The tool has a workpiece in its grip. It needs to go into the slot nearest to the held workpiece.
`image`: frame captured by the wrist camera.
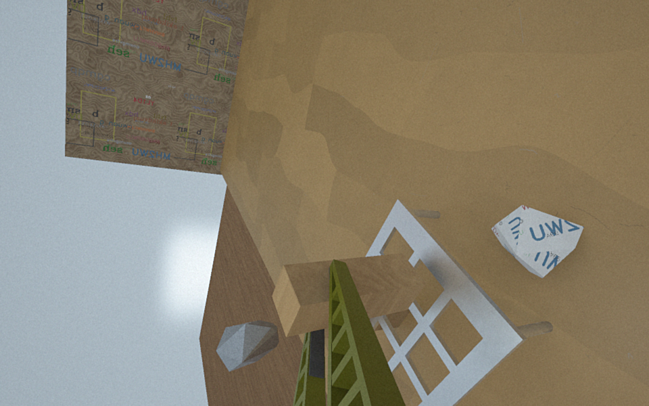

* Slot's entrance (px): (421, 287)
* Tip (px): (405, 281)
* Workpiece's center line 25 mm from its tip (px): (369, 287)
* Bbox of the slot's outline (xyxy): [401, 258, 444, 317]
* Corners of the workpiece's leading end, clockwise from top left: (403, 253), (426, 283), (407, 309), (386, 278)
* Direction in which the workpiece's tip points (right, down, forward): [0.86, 0.01, 0.51]
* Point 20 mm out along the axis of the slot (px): (393, 289)
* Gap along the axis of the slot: 8.5 mm
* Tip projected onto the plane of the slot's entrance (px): (416, 280)
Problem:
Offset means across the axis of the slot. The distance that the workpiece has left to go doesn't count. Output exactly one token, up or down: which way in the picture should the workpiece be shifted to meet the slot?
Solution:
down
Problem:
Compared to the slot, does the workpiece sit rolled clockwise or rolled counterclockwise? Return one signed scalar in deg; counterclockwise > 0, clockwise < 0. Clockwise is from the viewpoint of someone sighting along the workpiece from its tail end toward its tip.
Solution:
-2
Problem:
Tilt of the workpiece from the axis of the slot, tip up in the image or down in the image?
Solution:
Up
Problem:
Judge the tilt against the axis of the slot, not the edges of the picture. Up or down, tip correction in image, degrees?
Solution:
Down 4°
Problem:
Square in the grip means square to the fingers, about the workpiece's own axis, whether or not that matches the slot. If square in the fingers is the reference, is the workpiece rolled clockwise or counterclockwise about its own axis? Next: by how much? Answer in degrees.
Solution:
2° clockwise
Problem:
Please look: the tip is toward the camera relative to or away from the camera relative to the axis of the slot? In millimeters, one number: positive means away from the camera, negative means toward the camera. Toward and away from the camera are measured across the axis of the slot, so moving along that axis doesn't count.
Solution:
2.9
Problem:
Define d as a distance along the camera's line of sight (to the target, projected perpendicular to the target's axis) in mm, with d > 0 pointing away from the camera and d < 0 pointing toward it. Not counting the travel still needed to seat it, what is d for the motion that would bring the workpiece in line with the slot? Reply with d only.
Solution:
-2.9
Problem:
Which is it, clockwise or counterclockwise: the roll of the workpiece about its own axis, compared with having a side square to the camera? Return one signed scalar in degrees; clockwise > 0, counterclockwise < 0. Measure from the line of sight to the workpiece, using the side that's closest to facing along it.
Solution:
-34
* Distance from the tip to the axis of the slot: 4.7 mm
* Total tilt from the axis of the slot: 4°
